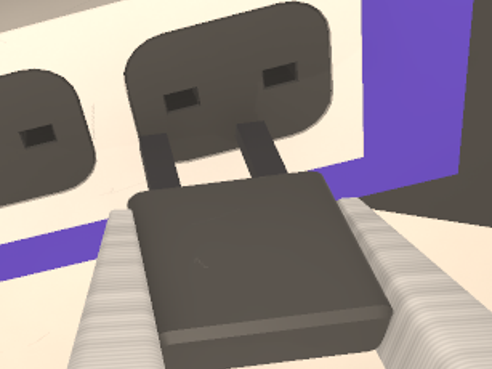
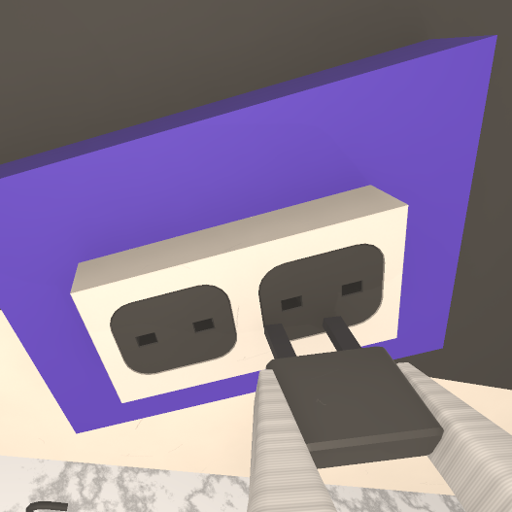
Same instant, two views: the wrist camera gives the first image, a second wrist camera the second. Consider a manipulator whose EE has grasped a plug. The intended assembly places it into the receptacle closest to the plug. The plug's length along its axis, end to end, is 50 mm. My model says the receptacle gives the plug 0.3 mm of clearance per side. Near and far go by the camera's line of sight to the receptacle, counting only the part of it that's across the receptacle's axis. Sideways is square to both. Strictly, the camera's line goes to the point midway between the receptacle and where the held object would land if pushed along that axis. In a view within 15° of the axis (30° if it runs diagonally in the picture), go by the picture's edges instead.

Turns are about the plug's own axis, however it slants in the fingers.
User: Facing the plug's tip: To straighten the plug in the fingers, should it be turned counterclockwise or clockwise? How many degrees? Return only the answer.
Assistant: 6° counterclockwise
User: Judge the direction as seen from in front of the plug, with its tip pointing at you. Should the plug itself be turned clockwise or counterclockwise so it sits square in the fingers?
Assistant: Counterclockwise
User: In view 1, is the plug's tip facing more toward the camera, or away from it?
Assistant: Away
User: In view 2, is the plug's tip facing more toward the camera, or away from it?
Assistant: Away
